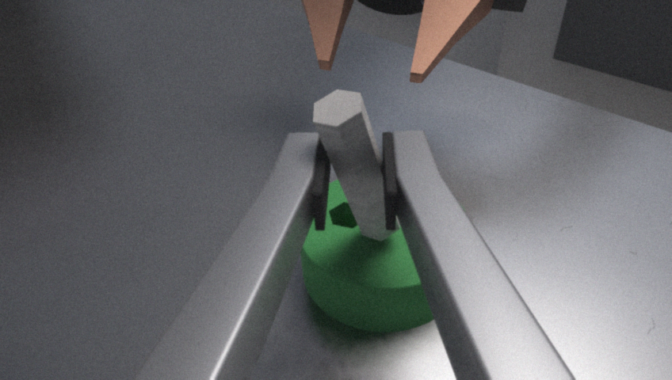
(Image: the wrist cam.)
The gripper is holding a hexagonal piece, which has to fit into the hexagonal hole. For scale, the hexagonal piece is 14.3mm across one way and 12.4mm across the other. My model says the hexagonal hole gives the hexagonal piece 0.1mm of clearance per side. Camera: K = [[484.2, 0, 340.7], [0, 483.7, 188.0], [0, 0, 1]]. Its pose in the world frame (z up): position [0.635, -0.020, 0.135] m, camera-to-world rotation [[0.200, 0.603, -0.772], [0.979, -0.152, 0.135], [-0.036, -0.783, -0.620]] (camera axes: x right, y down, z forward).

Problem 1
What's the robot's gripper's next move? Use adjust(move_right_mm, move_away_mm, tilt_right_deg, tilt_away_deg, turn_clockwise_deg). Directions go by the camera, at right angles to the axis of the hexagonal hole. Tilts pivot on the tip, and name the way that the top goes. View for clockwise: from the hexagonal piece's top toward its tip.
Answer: adjust(-10.9, 10.8, 14, 11, -14)

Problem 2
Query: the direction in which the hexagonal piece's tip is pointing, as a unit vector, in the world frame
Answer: [-0.13, 0.27, -0.95]

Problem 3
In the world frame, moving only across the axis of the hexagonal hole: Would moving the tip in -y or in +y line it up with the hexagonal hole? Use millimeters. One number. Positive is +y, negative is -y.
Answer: -8.1

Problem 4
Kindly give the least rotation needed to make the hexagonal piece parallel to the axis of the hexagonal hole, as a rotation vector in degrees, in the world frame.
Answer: [-16, -7, 0]

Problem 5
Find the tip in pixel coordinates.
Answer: (380, 223)

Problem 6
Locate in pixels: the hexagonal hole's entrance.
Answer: (348, 214)

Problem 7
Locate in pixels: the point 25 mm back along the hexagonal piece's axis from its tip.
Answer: (361, 173)

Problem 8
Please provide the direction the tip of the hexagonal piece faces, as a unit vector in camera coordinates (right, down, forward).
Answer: [0.27, 0.63, 0.73]

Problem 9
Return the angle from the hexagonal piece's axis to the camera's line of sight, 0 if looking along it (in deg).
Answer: 38

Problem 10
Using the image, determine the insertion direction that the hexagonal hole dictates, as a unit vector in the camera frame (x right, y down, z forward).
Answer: [0.04, 0.78, 0.62]

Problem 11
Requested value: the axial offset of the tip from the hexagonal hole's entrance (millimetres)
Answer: 5.9

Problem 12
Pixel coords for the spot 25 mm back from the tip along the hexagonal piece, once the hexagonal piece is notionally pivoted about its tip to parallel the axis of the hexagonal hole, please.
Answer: (381, 160)

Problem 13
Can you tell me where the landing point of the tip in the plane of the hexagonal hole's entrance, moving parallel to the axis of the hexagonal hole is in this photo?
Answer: (380, 236)
